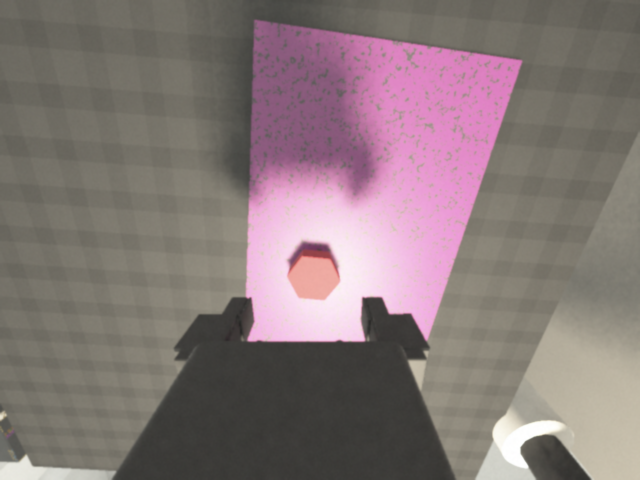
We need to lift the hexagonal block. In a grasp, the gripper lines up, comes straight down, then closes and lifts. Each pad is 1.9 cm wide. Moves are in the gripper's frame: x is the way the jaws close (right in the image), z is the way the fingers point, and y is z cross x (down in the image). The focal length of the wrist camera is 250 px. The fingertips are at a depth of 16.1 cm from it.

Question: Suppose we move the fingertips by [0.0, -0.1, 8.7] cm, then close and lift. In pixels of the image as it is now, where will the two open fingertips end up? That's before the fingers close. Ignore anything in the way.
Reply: [276, 254] and [347, 253]

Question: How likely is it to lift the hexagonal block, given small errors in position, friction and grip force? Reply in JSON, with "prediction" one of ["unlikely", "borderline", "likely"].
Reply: {"prediction": "borderline"}

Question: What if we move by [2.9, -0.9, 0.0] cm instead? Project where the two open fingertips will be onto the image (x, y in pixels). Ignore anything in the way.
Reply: [297, 297] and [407, 297]

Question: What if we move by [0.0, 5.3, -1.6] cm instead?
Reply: [255, 392] and [360, 392]

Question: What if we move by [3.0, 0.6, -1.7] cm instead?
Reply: [298, 335] and [416, 334]

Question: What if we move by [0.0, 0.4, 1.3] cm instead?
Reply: [258, 303] and [357, 302]

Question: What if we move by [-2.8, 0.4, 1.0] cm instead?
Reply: [216, 306] and [317, 305]

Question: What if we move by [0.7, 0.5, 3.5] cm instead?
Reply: [274, 287] and [363, 287]

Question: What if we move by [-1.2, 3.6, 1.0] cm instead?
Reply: [245, 342] and [340, 342]
